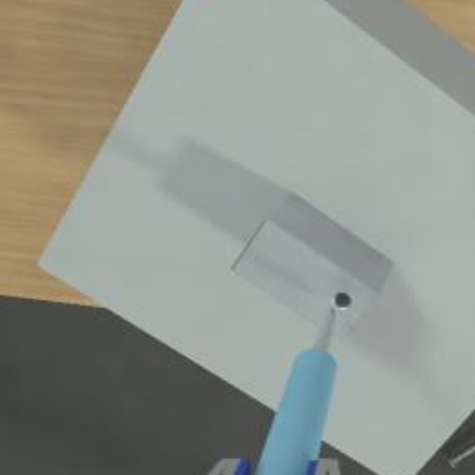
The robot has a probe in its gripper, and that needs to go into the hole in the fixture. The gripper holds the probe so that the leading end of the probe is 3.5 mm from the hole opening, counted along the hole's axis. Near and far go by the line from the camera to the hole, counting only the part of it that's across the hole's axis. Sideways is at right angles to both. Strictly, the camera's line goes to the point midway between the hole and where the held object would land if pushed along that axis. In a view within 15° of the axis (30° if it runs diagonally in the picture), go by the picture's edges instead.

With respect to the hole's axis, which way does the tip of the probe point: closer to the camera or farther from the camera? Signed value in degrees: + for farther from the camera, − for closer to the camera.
6
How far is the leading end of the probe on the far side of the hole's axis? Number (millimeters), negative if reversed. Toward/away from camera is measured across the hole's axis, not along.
1.9
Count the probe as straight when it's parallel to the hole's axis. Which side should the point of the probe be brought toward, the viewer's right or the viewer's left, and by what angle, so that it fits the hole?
The viewer's right, 6°
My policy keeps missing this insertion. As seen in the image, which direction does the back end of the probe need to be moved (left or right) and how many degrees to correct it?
Left, 6 degrees
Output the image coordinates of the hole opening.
(341, 300)
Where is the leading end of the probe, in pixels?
(331, 307)
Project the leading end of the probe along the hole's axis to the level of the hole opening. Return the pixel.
(334, 302)
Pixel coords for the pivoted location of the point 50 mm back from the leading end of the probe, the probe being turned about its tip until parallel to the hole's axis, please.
(280, 398)
